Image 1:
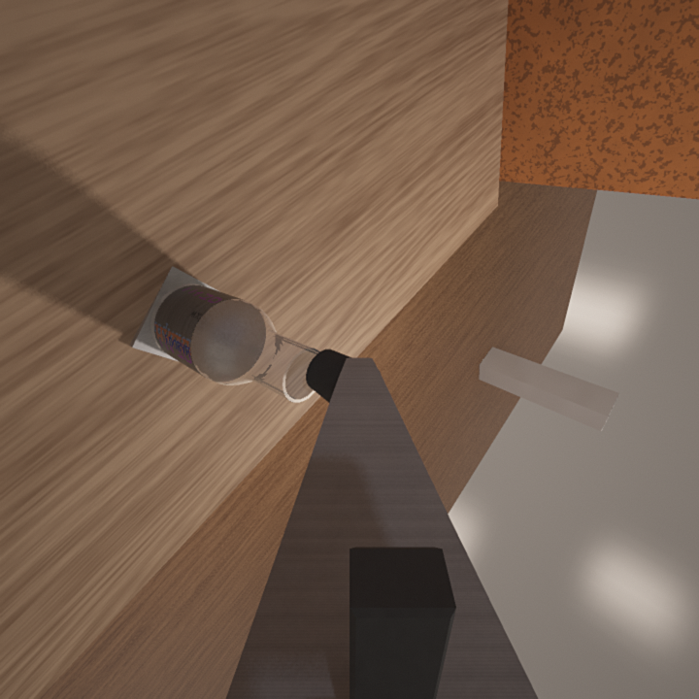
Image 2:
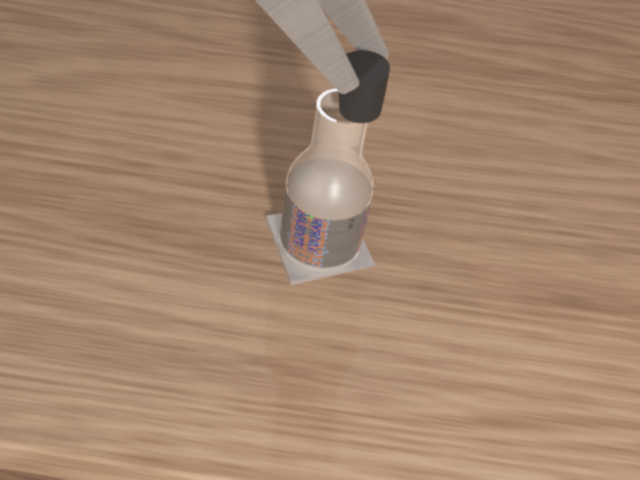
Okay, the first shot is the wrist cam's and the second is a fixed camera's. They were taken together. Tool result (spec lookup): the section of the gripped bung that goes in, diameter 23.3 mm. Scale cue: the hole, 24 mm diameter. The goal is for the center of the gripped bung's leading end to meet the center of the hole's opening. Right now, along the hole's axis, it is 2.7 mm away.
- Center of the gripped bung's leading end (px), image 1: [322, 369]
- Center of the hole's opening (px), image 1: [304, 375]
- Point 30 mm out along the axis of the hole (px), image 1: [354, 398]
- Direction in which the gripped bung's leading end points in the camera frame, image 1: [-0.73, -0.37, 0.57]
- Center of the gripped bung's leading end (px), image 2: [360, 109]
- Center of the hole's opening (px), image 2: [343, 105]
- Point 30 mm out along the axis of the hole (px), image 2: [352, 56]
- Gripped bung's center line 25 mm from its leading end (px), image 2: [363, 68]
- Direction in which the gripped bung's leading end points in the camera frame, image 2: [-0.03, 0.64, 0.77]
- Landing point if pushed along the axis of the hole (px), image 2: [359, 113]
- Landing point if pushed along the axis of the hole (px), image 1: [318, 367]
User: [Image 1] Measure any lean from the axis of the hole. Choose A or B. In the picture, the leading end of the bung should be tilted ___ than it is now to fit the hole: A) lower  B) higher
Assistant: A
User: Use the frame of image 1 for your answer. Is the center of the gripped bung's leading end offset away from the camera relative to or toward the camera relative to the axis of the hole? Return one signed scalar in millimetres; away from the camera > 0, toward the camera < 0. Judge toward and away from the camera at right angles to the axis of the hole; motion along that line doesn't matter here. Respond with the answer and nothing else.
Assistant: +6.7
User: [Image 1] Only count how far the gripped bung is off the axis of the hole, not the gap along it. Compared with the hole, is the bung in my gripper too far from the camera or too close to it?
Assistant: It's too far from the camera.
